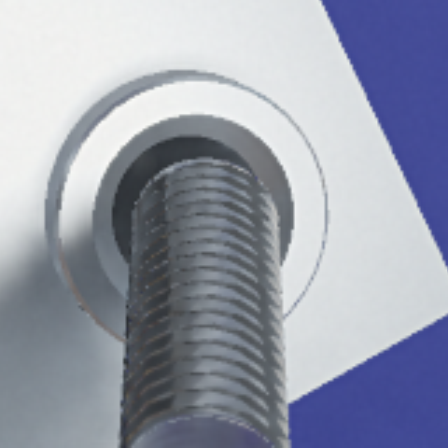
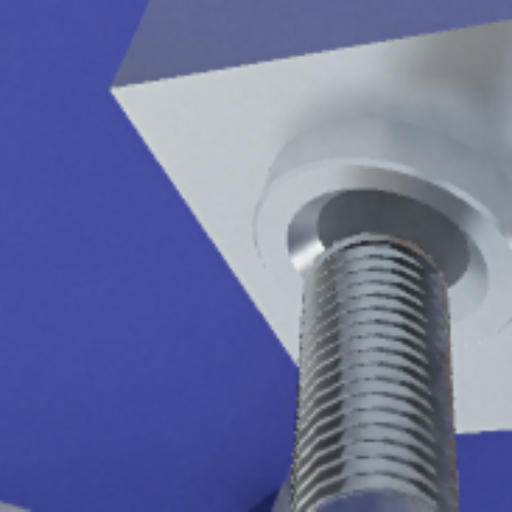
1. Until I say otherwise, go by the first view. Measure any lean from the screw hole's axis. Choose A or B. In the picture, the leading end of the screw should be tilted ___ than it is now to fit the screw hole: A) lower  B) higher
A

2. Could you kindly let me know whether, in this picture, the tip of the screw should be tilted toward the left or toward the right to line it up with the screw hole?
The tip should be tilted toward the left.

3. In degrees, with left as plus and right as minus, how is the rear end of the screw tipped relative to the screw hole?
+13°

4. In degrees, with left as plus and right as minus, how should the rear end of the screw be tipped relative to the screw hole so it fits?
-13°
